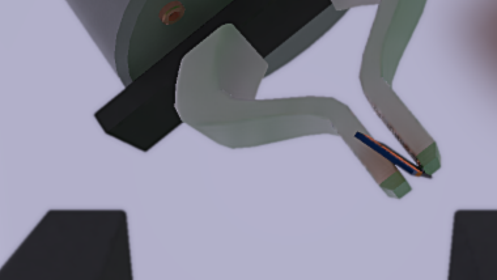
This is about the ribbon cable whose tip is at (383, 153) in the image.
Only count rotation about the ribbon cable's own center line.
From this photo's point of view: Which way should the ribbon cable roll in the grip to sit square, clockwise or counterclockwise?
Clockwise
